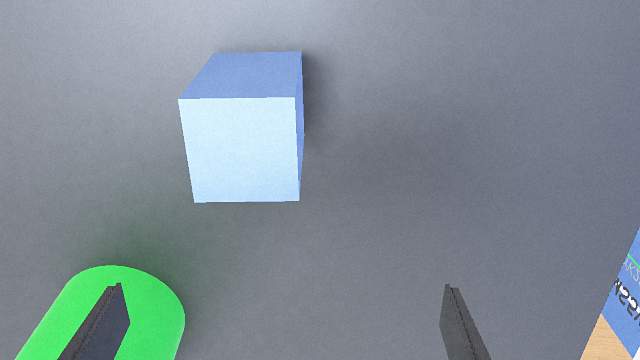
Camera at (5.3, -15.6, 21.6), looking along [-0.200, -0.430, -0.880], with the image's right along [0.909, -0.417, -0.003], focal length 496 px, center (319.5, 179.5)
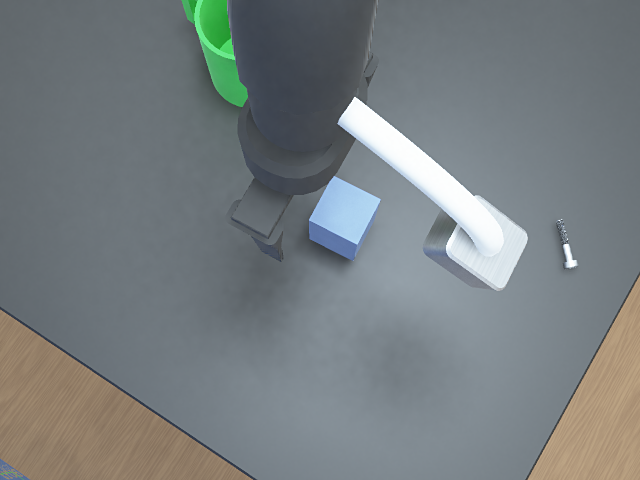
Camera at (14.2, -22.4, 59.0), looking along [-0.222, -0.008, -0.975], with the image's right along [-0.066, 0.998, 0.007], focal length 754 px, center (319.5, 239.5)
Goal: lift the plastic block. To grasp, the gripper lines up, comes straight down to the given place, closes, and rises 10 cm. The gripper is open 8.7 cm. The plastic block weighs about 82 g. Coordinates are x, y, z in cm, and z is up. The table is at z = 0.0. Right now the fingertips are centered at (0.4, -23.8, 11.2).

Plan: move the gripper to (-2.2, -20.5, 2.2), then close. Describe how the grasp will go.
It's held firmly, and lifts cleanly.

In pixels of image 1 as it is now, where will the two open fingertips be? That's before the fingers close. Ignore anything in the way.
(103, 116) and (311, 117)

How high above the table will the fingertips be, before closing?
2.2 cm

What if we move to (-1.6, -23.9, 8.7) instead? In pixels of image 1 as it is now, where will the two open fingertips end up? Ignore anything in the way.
(103, 270) and (368, 271)

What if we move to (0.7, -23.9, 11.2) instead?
(139, 301) and (455, 302)
